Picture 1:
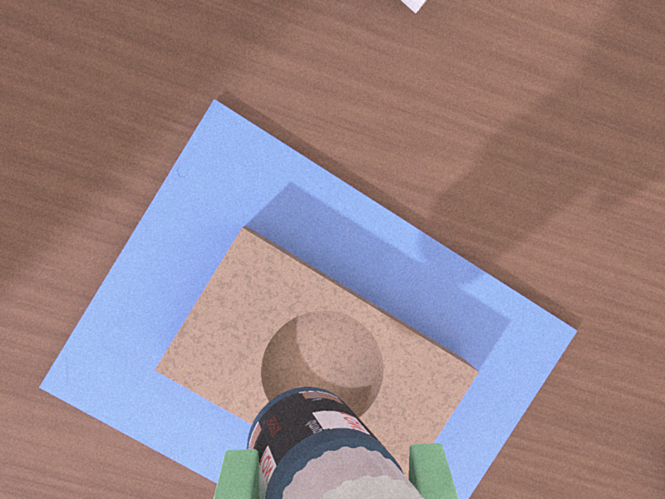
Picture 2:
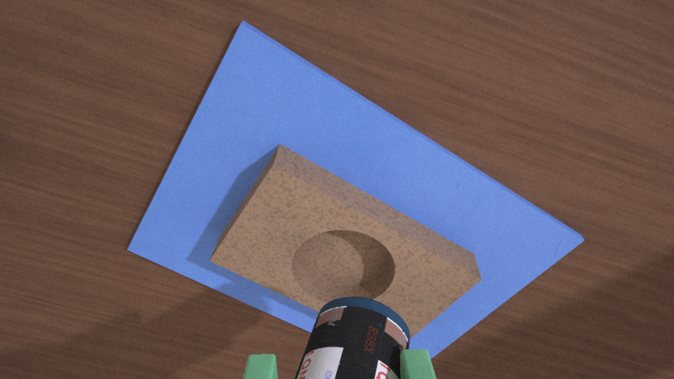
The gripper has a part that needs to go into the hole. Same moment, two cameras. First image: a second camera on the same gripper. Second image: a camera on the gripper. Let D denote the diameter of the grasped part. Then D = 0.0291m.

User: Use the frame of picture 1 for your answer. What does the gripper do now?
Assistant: Swing the part's rear end 11.5 deg left, pivoting on its leading end. Move the part 0.86 cm right and 0.66 cm to the near side. Then slide it straight in.
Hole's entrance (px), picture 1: x=322, y=371
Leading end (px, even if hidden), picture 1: x=301, y=439
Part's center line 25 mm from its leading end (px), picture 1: x=327, y=485
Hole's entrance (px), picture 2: x=343, y=270
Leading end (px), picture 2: x=364, y=325
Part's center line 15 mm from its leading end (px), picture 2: x=353, y=367
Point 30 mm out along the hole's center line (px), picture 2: x=339, y=335
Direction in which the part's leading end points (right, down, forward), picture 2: [0.25, -0.56, 0.79]
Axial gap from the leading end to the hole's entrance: 3.15 cm
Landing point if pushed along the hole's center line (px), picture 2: x=364, y=255
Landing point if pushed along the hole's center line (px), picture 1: x=298, y=395
